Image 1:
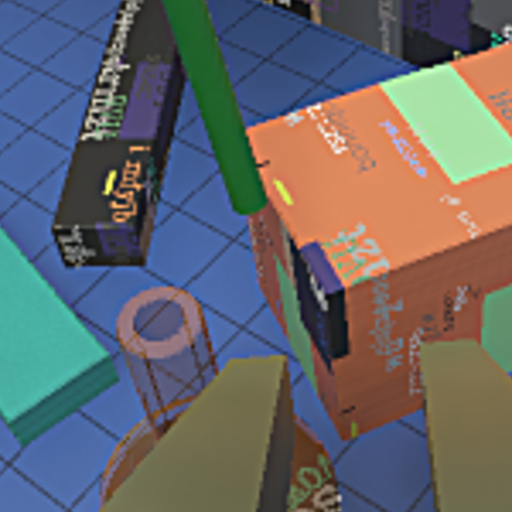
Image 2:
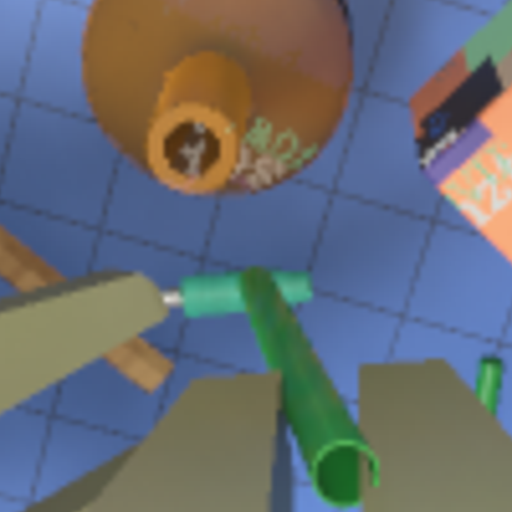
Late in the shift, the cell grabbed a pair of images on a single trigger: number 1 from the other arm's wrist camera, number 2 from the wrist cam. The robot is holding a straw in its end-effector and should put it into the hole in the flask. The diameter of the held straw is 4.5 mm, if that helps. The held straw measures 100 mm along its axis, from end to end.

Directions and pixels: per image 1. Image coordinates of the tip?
(250, 203)
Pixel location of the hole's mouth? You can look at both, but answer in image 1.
(158, 320)
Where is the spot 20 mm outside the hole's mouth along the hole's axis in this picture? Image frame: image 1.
(127, 218)
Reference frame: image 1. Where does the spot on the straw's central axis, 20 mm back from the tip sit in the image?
(204, 64)
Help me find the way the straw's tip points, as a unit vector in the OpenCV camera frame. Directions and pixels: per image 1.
[0.17, 0.69, 0.70]
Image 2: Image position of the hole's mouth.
(192, 149)
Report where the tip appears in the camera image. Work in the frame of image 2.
(256, 284)
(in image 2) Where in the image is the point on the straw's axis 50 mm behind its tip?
(287, 351)
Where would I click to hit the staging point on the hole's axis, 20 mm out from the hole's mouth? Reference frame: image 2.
(178, 192)
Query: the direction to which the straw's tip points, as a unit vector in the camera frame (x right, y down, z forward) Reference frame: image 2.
[-0.14, -0.19, 0.97]
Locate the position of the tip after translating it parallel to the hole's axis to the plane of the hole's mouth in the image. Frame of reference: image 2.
(262, 240)
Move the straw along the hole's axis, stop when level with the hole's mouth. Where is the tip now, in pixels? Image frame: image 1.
(266, 293)
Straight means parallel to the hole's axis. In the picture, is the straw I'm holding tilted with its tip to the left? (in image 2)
Yes
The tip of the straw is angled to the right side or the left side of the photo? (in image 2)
It is angled to the left side.
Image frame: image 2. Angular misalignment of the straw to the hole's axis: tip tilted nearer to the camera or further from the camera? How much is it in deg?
further, 13°
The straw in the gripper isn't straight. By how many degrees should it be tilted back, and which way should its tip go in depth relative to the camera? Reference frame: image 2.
13°, tip toward the camera
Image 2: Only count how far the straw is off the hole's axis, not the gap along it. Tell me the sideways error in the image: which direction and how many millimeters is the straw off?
Right, 11 mm
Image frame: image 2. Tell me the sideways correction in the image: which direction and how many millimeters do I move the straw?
Left, 11 mm
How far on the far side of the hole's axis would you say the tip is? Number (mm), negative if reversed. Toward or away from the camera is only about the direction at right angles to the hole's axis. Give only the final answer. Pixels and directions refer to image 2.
10
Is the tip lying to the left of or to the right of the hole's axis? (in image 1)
right
